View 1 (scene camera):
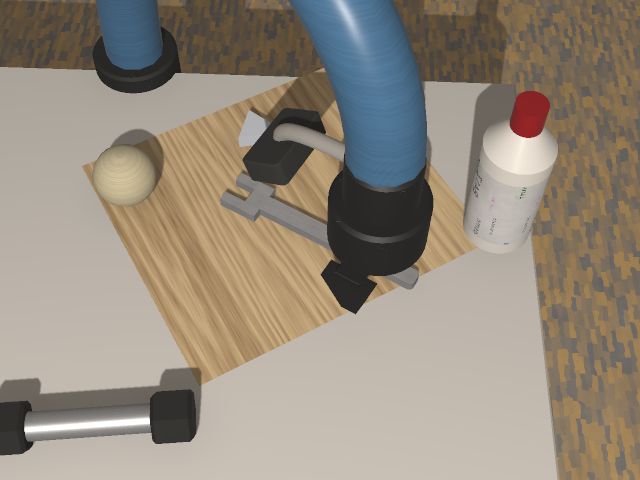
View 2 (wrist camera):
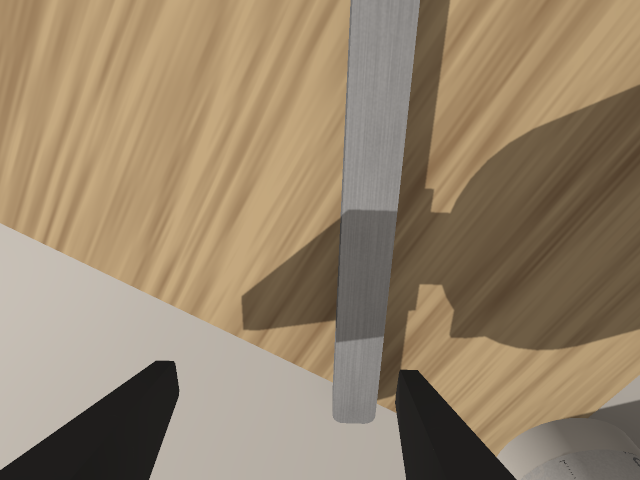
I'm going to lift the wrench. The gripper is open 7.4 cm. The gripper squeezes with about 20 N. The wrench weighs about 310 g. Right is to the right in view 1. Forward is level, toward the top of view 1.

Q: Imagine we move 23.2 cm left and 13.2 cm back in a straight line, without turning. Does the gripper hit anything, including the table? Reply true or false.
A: true
